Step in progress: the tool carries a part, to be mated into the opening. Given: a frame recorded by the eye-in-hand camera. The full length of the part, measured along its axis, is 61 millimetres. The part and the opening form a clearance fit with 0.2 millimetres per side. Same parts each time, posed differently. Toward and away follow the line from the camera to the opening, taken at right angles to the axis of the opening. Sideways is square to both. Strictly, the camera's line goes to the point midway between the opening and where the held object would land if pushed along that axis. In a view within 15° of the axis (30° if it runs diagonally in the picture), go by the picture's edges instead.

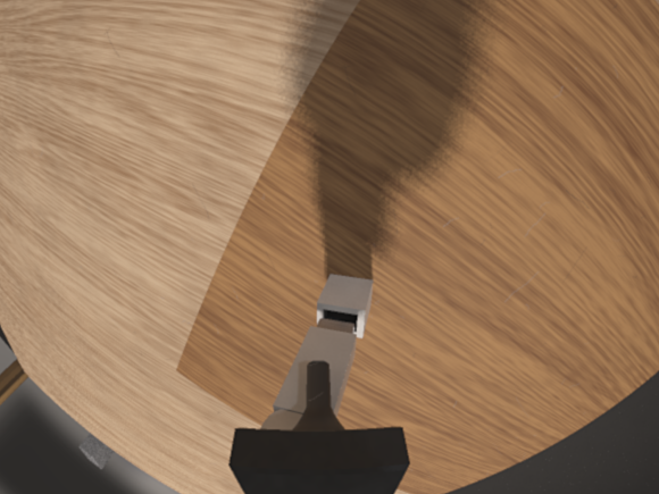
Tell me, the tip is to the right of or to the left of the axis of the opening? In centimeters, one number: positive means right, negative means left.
0.00
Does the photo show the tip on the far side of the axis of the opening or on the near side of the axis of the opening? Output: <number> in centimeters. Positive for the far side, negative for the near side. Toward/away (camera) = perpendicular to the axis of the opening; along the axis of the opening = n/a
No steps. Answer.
0.00
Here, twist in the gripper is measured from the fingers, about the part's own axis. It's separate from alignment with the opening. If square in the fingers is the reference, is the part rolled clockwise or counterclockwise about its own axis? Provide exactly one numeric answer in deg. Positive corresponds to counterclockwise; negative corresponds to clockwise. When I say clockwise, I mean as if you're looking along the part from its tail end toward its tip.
0
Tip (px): (337, 329)
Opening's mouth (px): (340, 320)
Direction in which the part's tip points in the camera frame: [0.26, -0.44, 0.86]
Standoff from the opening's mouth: 0.52 cm

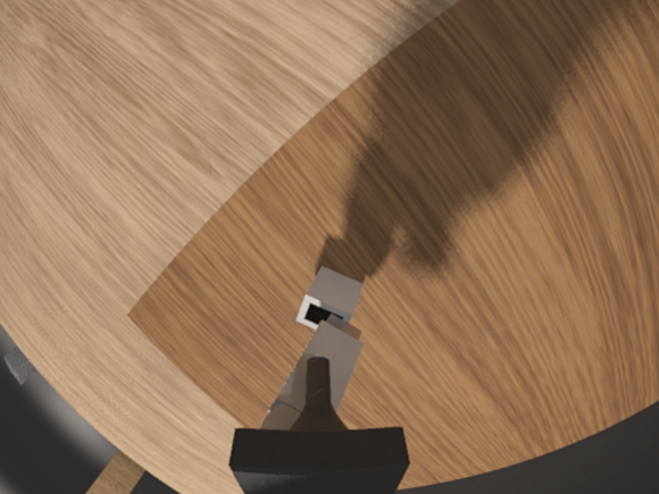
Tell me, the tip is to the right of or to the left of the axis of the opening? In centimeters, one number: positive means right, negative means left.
0.83
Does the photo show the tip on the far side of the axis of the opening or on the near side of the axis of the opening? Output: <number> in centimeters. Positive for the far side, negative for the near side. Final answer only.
0.05
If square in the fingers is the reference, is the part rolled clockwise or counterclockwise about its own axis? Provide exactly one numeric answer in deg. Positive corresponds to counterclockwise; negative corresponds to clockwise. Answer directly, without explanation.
-23
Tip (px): (342, 329)
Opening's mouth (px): (323, 318)
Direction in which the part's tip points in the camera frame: [0.34, -0.43, 0.84]
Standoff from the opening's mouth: 0.12 cm

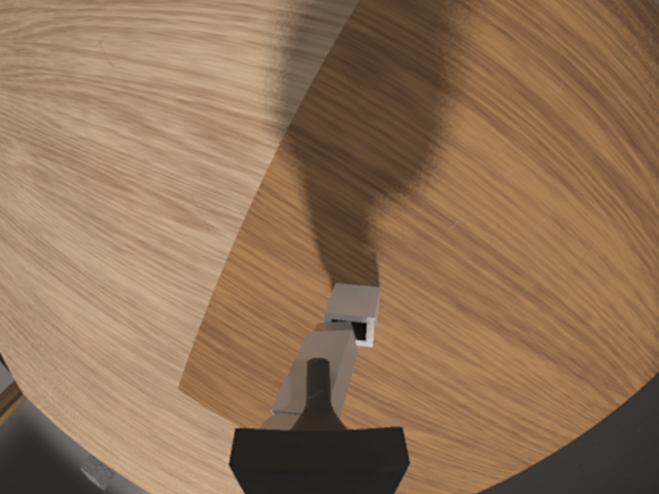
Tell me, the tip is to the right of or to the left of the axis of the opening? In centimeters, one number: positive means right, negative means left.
-0.43
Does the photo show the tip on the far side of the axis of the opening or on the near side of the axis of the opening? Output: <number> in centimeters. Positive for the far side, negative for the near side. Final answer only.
0.13
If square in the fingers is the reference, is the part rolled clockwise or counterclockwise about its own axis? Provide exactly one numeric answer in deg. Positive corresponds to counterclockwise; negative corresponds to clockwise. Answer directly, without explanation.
17
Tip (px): (337, 330)
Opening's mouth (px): (348, 330)
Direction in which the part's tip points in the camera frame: [0.26, -0.44, 0.86]
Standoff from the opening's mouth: 0.05 cm

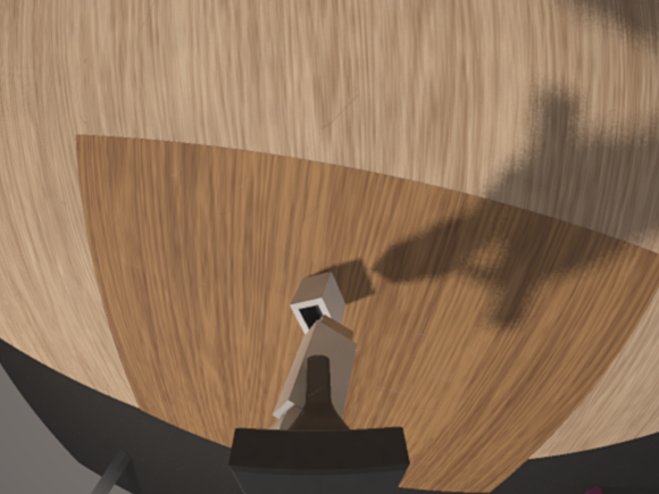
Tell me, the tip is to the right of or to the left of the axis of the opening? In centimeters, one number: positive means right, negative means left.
0.83
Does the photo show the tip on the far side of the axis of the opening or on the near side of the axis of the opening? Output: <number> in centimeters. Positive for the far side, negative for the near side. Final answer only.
-0.55
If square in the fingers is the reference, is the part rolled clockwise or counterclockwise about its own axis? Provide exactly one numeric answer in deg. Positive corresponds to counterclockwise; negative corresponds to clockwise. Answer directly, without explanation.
-30
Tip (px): (333, 329)
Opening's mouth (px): (314, 319)
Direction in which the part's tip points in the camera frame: [0.20, -0.42, 0.88]
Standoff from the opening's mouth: 0.87 cm

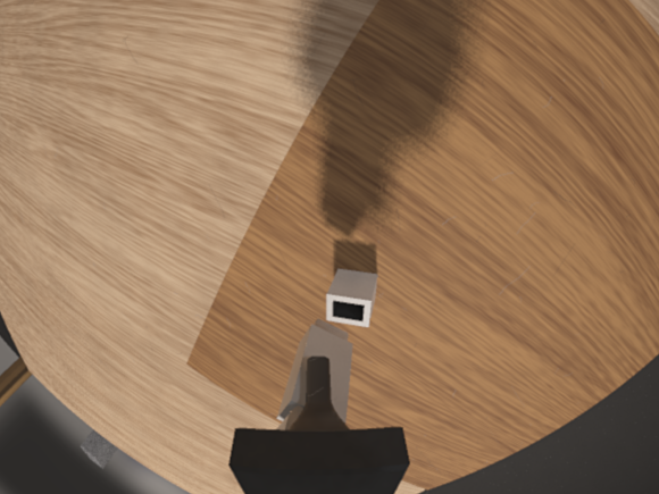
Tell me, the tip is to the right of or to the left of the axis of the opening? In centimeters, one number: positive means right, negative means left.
-0.47
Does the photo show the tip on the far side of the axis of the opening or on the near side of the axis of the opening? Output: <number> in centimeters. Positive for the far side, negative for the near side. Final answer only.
-0.07
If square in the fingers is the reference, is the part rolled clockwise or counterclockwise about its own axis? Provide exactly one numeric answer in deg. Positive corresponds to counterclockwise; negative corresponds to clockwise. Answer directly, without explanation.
-26
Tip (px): (327, 333)
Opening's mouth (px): (348, 311)
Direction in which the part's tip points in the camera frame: [0.12, -0.37, 0.92]
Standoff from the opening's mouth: 1.78 cm

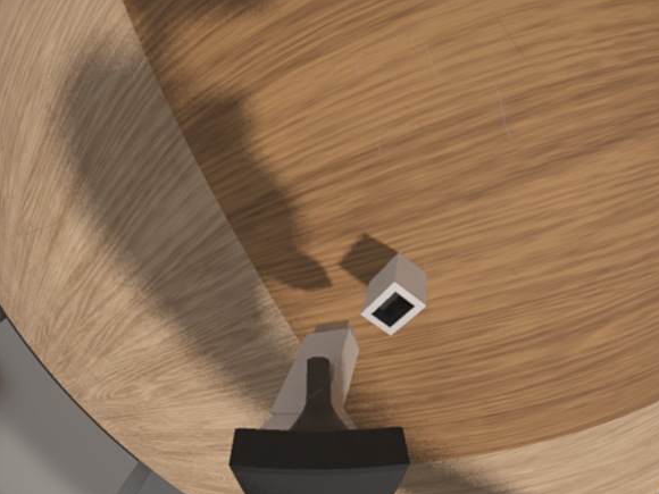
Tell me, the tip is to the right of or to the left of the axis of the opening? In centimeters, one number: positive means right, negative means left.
-1.81
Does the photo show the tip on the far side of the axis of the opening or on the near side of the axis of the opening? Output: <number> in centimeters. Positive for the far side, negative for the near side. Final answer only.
1.62
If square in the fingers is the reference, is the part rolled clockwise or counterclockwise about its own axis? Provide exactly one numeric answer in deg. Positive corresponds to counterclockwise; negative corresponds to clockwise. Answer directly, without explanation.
23
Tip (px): (337, 330)
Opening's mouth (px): (392, 310)
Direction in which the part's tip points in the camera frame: [0.26, -0.44, 0.86]
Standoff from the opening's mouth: 0.01 cm

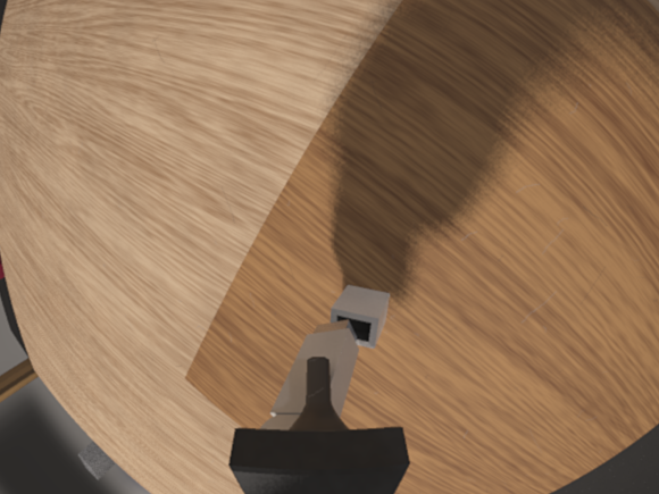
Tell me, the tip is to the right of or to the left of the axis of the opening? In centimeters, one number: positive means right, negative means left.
-0.50
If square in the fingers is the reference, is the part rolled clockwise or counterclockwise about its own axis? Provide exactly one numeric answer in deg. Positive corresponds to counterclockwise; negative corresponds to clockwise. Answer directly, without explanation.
24
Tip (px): (337, 330)
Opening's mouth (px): (353, 328)
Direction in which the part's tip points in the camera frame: [0.26, -0.44, 0.86]
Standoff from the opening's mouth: 0.41 cm

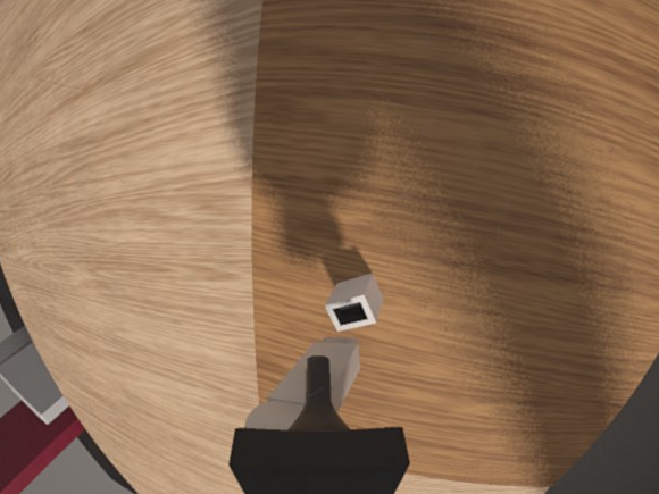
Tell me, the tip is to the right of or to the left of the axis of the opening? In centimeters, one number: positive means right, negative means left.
0.25
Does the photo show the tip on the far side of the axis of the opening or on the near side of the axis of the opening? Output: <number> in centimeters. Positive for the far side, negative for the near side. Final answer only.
0.29
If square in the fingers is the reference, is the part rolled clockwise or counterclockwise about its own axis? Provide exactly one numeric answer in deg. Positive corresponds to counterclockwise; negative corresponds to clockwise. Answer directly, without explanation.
14
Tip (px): (342, 347)
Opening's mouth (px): (350, 314)
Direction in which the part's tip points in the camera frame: [0.35, -0.20, 0.91]
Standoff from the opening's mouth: 1.89 cm
